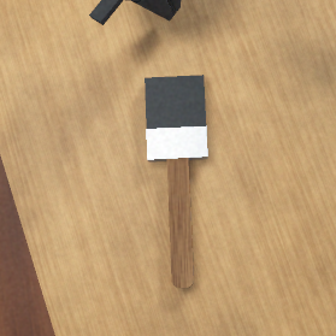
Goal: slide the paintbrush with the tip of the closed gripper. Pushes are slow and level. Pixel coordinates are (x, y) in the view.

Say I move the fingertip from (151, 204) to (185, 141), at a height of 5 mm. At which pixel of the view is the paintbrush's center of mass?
(177, 157)

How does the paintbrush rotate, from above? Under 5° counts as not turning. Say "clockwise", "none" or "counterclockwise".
none
